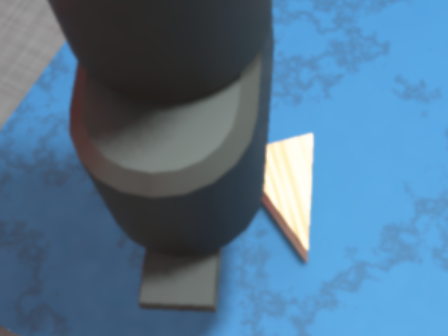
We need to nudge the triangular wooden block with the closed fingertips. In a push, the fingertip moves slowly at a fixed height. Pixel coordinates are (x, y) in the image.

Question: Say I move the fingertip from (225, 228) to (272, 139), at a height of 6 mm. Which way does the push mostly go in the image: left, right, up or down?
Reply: up

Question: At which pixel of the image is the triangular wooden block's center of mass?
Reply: (285, 185)

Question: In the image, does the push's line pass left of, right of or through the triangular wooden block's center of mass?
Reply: Left of it

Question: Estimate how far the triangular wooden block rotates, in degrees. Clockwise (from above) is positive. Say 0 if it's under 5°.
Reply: 42
